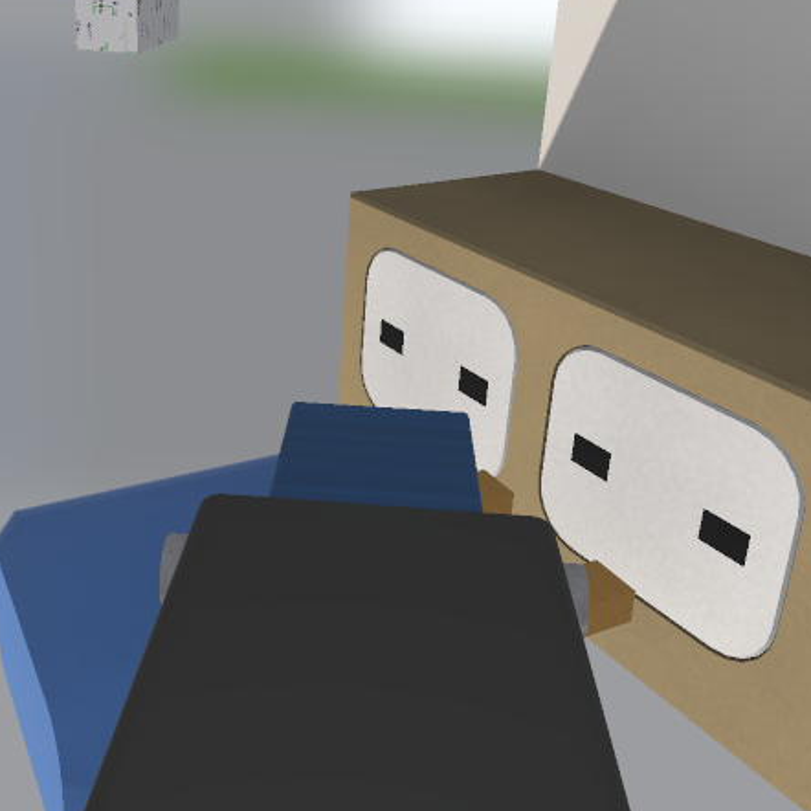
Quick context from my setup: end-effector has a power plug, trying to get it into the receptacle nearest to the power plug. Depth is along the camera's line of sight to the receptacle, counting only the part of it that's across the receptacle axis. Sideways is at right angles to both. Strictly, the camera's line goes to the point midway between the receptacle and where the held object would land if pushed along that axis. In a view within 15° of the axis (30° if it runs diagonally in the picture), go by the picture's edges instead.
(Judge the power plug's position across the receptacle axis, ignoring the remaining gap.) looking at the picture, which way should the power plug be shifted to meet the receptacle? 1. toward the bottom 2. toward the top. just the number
2

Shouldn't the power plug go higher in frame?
Yes

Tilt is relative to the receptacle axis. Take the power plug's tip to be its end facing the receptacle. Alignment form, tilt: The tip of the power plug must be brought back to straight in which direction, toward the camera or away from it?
The tip must be brought back 5° away from the camera.

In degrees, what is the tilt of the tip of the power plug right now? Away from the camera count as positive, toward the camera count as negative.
-5°

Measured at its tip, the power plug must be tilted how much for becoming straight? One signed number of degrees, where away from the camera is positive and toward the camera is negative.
+5°

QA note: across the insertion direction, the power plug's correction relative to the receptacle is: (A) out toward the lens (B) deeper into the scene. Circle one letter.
B

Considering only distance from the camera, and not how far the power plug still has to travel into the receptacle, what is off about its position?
It is too close to the camera

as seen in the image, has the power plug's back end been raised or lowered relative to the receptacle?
it's been raised.
